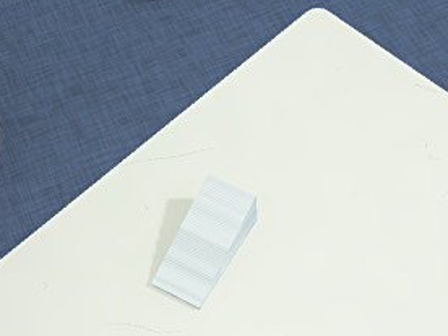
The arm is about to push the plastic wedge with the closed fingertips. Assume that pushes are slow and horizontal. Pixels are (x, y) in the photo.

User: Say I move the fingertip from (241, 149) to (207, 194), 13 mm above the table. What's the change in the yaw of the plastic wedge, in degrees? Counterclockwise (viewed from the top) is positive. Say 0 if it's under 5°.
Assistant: 10
